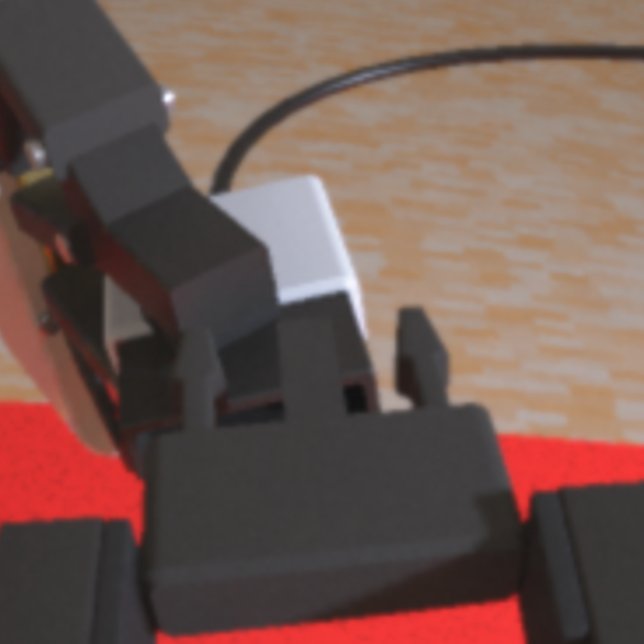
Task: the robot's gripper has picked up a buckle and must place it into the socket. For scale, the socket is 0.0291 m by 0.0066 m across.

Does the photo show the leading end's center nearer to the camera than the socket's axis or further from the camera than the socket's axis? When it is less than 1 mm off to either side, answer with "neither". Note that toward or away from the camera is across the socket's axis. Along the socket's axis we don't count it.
Nearer
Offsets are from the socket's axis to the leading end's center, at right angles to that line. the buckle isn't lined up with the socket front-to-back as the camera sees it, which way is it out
forward, toward the camera
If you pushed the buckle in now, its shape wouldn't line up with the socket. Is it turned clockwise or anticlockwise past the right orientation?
It's turned clockwise past it.
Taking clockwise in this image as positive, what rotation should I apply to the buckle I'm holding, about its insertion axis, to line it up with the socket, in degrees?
-5°
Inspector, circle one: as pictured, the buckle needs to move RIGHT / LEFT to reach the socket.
Left
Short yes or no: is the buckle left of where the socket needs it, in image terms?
No
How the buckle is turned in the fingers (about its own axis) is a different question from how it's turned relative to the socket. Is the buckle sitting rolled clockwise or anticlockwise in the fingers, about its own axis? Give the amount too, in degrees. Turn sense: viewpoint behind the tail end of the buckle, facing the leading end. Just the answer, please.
0°
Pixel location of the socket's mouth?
[253, 427]
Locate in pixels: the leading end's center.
[305, 339]
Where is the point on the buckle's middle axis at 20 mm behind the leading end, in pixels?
[321, 466]
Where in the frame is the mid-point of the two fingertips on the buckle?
[333, 551]
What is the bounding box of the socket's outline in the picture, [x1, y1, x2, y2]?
[133, 381, 370, 473]
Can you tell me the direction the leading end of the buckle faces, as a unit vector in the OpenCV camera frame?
[-0.12, -0.71, 0.70]
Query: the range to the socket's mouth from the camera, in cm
13.0 cm
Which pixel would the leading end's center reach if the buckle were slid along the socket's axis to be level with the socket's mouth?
[293, 296]
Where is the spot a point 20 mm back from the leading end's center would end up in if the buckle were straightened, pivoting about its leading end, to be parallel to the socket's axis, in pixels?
[337, 462]
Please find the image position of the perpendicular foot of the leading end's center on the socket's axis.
[261, 473]
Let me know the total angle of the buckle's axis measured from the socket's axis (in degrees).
4
